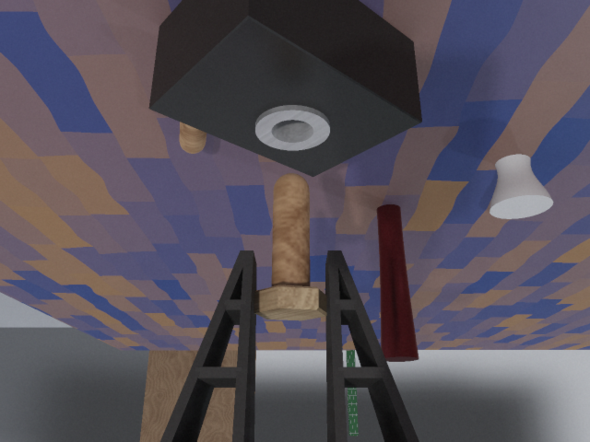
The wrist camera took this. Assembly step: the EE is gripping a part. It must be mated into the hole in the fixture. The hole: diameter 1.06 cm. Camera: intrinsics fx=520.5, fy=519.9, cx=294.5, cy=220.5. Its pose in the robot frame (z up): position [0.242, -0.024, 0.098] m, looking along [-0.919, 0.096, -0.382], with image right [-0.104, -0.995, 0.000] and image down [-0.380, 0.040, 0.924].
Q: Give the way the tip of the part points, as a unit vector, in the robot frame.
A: [0.04, -0.01, -1.00]
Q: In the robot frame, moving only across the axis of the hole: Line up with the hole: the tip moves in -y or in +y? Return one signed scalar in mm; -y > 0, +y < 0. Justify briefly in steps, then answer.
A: Move right ≈ 0.2 mm, along [-0.11, -0.99, 0.00]
Move away from the camera ≈ 1.0 mm, along [-0.99, 0.11, 0.00]
y: 0.2 × -0.99 + 1.0 × 0.11 = -0.1 mm
=> 0.1
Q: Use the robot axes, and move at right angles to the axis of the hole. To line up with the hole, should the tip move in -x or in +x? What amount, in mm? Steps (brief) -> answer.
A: Move right ≈ 0.2 mm, along [-0.11, -0.99, 0.00]
Move away from the camera ≈ 1.0 mm, along [-0.99, 0.11, 0.00]
x: 0.2 × -0.11 + 1.0 × -0.99 = -1.0 mm
=> 1.0 mm -x
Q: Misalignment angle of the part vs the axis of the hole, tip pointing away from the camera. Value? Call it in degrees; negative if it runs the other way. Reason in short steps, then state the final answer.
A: If it were straight, the part would be seen about 63° from end-on
It's seen about 65° from end-on
Its rear end leans 65 - 63 = 2° away from the camera, so its tip points toward the camera
=> -2
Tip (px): [291, 175]
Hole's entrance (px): [292, 131]
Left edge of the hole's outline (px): [271, 131]
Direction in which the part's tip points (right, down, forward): [0.00, -0.94, 0.35]
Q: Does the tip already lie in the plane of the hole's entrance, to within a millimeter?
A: No
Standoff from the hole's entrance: 12.8 mm
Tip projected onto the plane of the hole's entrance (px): [291, 129]
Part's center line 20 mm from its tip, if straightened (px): [291, 254]
